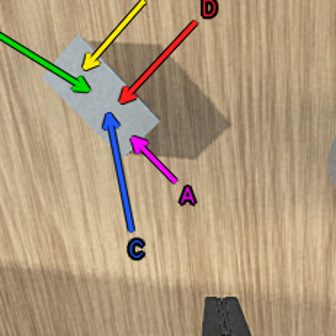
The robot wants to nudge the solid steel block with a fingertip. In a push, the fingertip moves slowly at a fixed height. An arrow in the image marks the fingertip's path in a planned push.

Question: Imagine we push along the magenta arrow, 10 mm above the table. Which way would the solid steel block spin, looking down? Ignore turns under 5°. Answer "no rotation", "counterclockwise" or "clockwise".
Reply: no rotation
